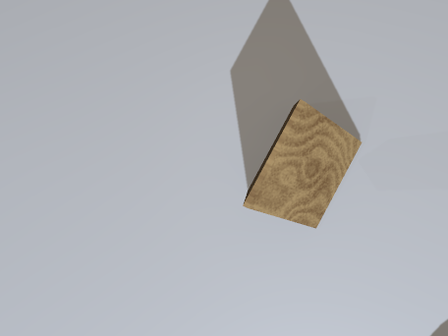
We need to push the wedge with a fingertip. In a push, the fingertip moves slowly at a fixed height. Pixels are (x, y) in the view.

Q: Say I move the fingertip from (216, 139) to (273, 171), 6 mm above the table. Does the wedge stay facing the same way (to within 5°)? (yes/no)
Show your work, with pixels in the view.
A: In the view, it goes mostly right.
The center of mass is at (296, 163).
The push's line passes below the center of mass.
Pushing right, below the center of mass, turns it counterclockwise.
Answer: no
